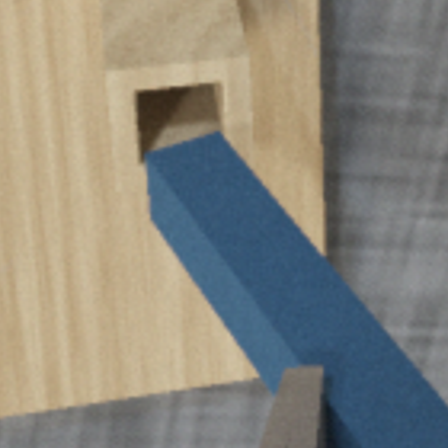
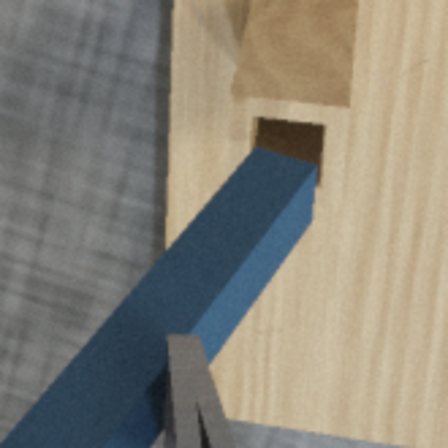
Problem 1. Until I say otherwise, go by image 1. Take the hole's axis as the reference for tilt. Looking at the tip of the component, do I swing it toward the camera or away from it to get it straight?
Away
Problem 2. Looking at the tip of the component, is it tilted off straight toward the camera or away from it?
Toward
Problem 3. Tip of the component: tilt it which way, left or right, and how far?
17.5° to the right
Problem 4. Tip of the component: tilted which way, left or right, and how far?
17.5° to the left
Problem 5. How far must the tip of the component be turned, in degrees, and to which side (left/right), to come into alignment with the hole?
17.5 degrees, right
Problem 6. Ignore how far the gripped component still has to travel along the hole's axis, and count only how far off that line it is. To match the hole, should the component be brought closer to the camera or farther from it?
Closer
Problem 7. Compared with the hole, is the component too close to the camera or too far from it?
Too far
